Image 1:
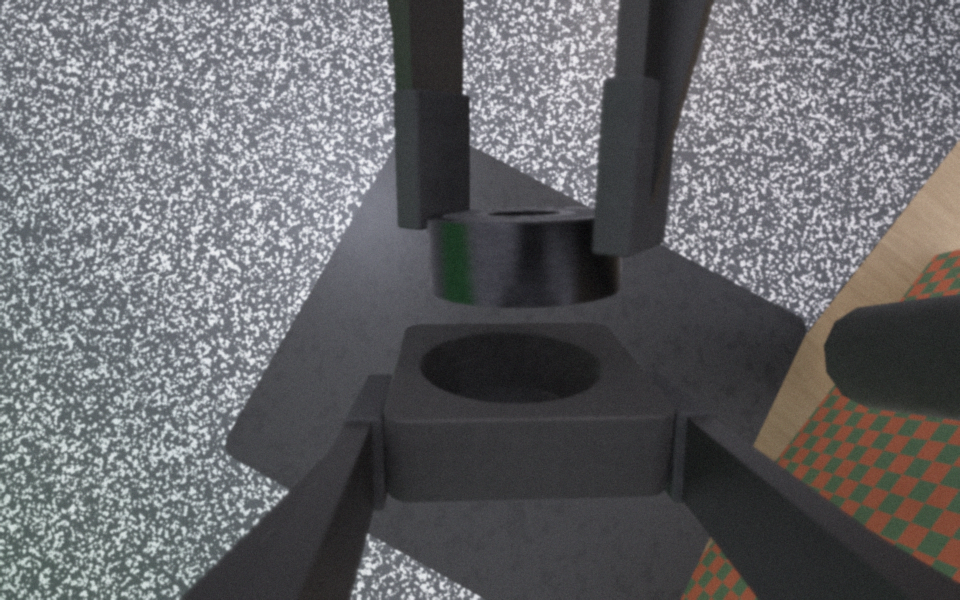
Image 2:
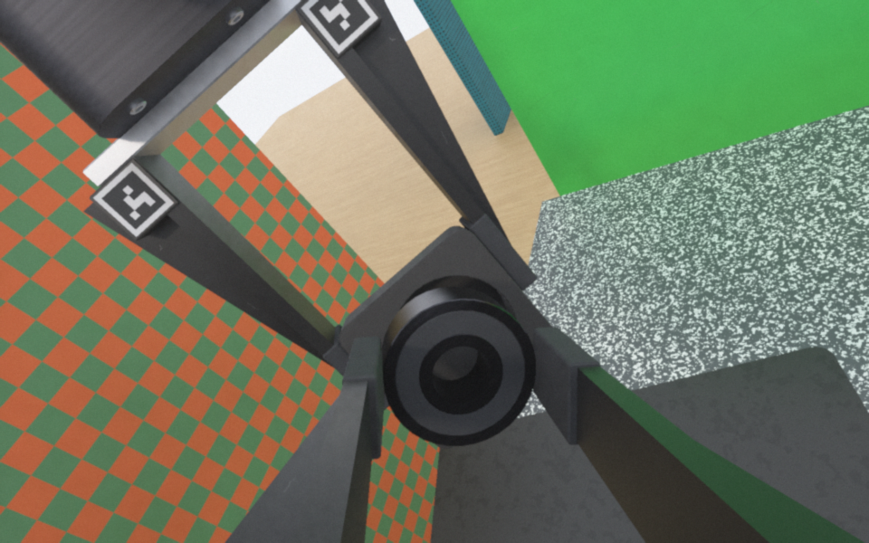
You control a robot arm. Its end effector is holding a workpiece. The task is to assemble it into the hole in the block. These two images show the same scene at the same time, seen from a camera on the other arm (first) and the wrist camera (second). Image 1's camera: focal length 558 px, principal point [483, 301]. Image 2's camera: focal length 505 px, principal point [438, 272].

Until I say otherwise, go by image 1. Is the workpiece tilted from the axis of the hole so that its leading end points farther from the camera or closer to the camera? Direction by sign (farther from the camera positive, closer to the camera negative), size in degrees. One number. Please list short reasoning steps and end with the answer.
If it were straight, the workpiece would be seen about 75° from end-on
It's seen about 78° from end-on
Its rear end leans 78 - 75 = 3° farther from the camera, so its leading end points closer to the camera
So: -3

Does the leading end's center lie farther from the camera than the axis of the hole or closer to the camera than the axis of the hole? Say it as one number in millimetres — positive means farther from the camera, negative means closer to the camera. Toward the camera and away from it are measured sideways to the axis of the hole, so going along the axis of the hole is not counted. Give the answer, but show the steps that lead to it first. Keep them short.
Image 1: leading end at [524, 285], hole at [510, 362]
Image 2: leading end at [451, 354], hole at [456, 338]
Let g be the gap along the axis, d the offset away from image 1's camera, and s the offset to the right in image 1
s ≈ 2.8 mm
In image 1 it looks 16.9 mm out along the axis: 0.92 g + 0.38 d = 16.9
In image 2 it looks 4.1 mm out along the axis: 0.31 g + 0.93 d + 0.21 s = 4.1
Solving: g = 19.5 mm, d = -2.7 mm
So: -2.7

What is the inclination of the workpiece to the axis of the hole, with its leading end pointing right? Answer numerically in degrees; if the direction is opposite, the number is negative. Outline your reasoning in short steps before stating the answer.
Leading end at [524, 285]
10 mm back along its center line: [523, 240]
If it were straight, that would be at [525, 240]
The difference has a component of 1.9 px left
At about 4.62 px/mm, that's 1.9 / 4.62 = 0.4 mm
Its rear end leans asin(0.4 / 10) = 2° that way, so its leading end points right
So: 2

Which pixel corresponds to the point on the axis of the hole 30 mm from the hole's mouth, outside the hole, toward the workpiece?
[513, 235]

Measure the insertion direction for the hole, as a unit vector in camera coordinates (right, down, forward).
[-0.01, 0.96, 0.28]

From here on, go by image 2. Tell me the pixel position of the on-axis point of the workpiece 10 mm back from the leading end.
[457, 367]

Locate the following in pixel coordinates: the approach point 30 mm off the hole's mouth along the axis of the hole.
[469, 368]

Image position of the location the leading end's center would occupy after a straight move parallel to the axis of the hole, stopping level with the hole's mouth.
[445, 336]

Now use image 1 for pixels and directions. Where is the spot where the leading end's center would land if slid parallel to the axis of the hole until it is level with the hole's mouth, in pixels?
[522, 367]

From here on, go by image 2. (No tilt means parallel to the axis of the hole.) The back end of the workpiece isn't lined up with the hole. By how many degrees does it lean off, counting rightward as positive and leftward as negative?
+3°

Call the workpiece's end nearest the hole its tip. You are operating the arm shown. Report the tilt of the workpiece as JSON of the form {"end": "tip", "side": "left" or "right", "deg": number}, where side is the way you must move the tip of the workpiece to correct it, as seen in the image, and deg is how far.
{"end": "tip", "side": "right", "deg": 3}
